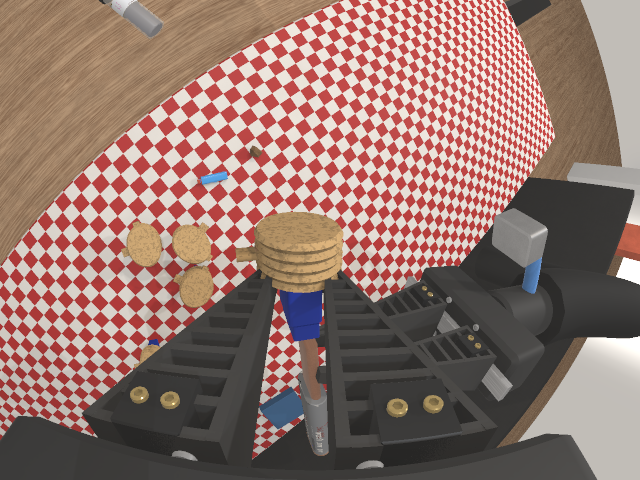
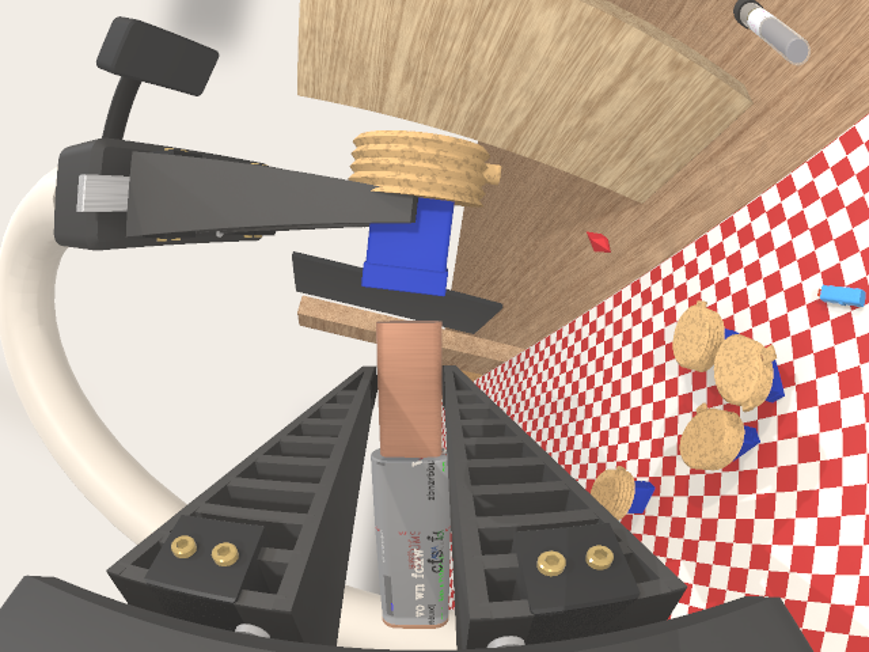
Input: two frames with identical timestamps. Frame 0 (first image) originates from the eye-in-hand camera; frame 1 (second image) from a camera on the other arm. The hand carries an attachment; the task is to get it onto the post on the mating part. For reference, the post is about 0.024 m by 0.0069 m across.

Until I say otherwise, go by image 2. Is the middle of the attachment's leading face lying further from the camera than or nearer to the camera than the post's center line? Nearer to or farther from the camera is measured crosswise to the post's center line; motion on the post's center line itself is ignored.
Further

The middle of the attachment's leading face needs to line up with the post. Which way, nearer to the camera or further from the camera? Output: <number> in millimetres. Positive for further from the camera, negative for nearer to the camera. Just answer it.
-3.3

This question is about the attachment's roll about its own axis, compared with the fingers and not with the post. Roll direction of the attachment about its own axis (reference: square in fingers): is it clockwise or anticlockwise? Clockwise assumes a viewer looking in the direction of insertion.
Anticlockwise

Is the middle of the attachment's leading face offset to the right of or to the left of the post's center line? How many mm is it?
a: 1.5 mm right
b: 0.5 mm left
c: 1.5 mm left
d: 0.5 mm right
c

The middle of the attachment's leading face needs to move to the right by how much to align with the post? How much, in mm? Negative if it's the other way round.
1.5

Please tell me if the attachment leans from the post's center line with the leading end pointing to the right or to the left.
Left

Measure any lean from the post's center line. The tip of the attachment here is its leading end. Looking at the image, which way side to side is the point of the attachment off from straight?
Left

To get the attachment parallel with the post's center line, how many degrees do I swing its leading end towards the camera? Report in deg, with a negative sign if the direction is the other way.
6

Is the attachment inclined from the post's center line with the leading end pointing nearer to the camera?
No

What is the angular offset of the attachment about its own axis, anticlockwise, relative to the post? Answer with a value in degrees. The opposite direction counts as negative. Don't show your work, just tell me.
-2

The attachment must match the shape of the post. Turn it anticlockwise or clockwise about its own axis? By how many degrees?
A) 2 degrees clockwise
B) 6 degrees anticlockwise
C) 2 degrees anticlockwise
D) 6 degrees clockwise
C
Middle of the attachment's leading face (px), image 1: [300, 322]
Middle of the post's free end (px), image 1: [306, 334]
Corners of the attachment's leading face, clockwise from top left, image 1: [282, 309], [305, 306], [319, 337], [294, 342]
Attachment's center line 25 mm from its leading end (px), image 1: [299, 281]
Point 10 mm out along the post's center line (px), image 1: [305, 321]
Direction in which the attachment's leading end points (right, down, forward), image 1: [0.00, 0.93, 0.37]
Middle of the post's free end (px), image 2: [408, 321]
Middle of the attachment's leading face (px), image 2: [404, 288]
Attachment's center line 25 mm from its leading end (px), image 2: [412, 221]
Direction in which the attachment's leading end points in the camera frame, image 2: [-0.12, 0.96, 0.23]
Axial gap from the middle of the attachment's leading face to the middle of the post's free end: 11.8 mm
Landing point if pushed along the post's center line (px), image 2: [404, 320]
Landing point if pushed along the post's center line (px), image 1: [301, 337]
